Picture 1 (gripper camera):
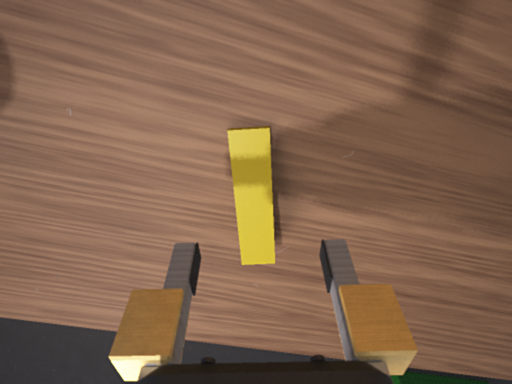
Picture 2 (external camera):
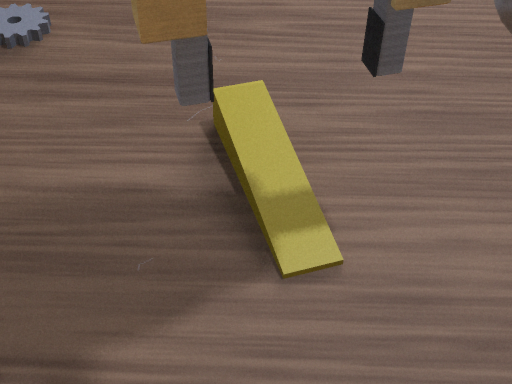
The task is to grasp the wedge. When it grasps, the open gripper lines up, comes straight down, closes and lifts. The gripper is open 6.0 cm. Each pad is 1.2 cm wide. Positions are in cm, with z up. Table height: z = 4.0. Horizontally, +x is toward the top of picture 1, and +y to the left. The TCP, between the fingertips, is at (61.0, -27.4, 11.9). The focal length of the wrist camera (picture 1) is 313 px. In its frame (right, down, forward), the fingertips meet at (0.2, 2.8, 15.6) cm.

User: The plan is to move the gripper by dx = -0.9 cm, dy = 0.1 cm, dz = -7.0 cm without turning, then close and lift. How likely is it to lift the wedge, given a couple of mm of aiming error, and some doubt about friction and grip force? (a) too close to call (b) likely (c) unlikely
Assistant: a

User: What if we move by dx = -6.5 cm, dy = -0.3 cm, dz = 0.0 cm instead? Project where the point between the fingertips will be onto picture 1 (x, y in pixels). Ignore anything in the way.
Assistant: (263, 318)

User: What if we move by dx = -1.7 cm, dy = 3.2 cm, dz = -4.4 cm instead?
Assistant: (208, 215)

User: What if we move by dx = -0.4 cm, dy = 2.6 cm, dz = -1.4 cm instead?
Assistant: (210, 233)

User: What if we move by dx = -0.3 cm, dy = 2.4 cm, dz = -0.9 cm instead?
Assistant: (214, 240)

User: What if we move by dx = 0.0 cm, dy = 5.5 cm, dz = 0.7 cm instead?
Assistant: (146, 260)

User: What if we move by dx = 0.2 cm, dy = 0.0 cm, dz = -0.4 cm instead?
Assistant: (259, 240)

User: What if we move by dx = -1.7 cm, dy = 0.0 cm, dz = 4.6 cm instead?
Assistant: (261, 360)
